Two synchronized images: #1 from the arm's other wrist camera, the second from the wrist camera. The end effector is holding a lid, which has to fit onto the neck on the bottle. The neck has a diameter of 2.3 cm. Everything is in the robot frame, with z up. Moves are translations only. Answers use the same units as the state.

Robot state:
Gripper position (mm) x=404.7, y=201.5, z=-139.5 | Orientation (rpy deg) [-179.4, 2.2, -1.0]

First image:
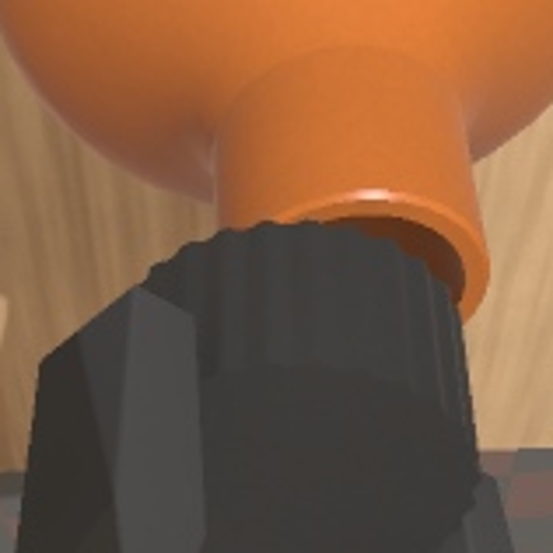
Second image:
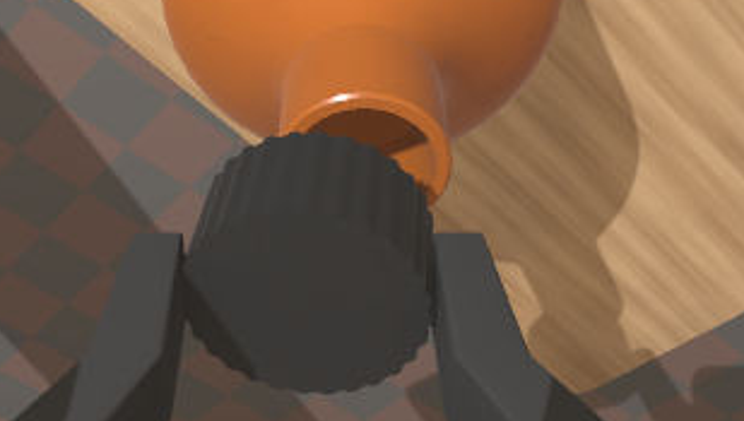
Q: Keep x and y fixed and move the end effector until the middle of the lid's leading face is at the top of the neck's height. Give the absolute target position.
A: x=404.7, y=201.5, z=-147.1
